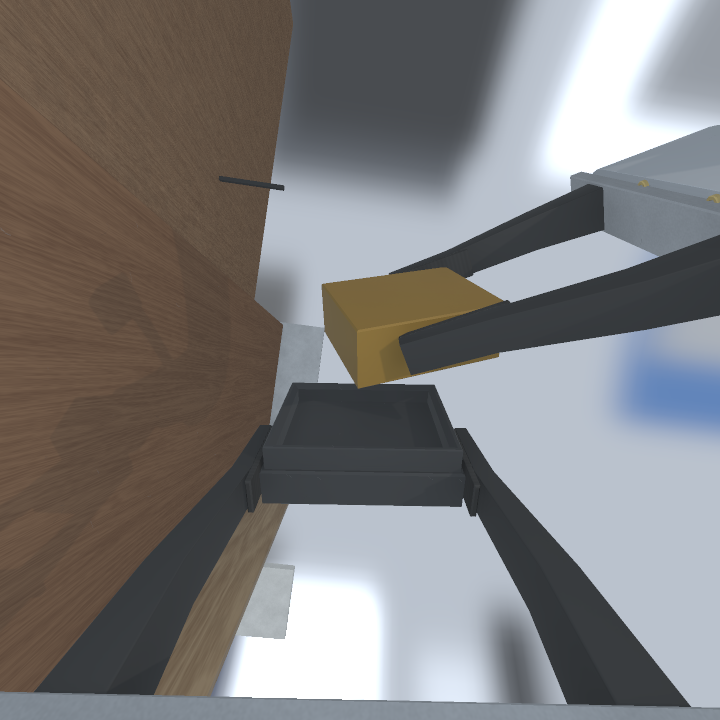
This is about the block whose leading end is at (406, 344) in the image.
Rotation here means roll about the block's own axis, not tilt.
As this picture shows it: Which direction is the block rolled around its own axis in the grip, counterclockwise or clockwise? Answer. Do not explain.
counterclockwise
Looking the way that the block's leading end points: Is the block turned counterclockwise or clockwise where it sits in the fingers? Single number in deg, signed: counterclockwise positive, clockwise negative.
+20
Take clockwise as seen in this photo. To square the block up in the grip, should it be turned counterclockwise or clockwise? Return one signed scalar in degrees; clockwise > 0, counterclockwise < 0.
+20
